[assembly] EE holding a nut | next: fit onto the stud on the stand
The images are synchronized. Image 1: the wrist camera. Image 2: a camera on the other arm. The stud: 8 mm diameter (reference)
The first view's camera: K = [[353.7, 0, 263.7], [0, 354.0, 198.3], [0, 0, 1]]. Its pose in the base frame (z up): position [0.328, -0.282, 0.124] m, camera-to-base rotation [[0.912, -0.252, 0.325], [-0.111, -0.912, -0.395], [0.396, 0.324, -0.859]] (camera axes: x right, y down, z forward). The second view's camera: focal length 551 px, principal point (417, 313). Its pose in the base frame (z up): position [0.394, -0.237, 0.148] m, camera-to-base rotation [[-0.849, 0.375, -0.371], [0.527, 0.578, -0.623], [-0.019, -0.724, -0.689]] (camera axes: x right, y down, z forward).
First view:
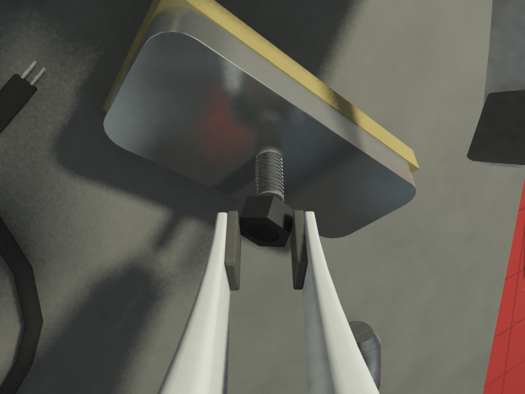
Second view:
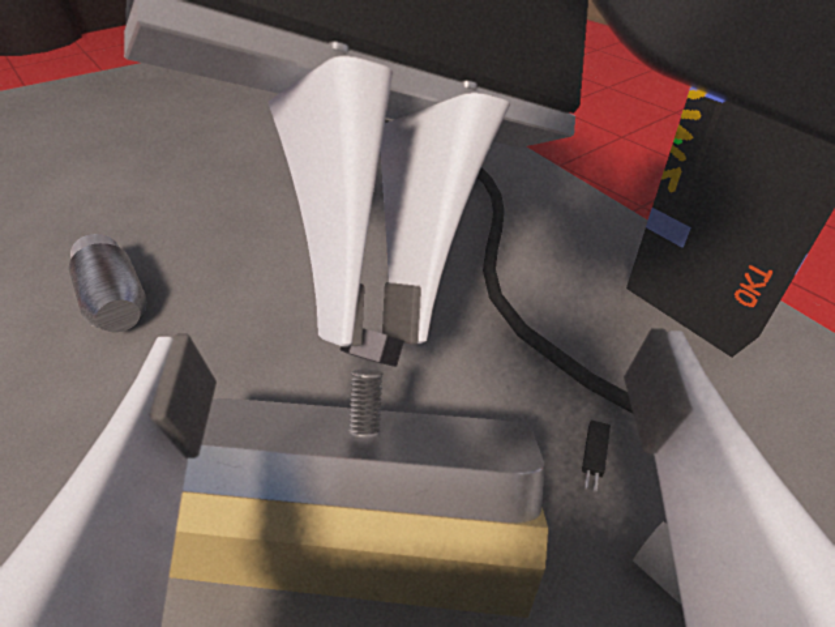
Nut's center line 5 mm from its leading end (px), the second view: (373, 339)
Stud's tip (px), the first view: (269, 200)
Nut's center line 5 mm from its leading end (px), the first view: (264, 226)
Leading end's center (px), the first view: (269, 211)
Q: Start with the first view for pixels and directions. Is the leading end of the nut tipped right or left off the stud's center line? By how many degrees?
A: Right, 16°
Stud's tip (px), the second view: (367, 372)
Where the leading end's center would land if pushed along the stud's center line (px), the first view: (269, 200)
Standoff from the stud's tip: 3.3 mm
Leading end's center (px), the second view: (368, 358)
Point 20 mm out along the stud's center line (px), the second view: (371, 290)
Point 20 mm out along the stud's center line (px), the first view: (270, 270)
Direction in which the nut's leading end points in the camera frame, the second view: [-0.28, 0.96, -0.07]
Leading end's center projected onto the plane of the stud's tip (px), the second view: (367, 372)
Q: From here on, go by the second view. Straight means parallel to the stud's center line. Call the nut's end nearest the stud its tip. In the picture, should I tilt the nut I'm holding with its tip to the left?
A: No
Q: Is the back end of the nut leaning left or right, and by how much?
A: Right, 14°
